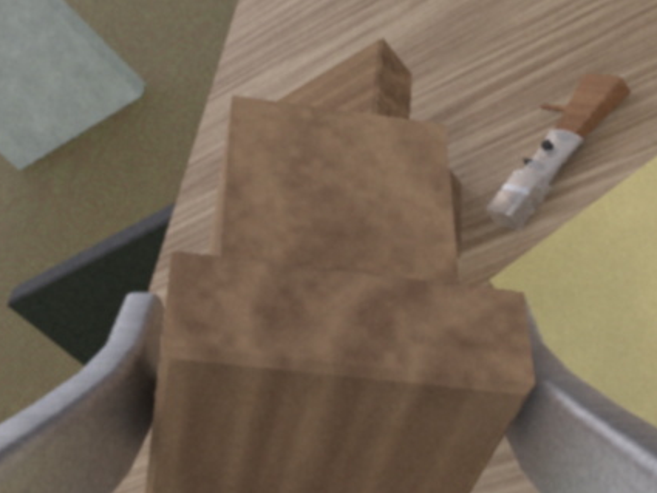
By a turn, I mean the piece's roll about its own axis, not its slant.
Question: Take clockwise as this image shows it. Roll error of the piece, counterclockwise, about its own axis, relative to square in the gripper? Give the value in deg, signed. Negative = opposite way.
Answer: -10

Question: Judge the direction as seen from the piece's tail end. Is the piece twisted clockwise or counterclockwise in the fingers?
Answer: Clockwise

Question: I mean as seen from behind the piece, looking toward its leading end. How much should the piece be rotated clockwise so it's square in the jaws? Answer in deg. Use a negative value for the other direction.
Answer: -10
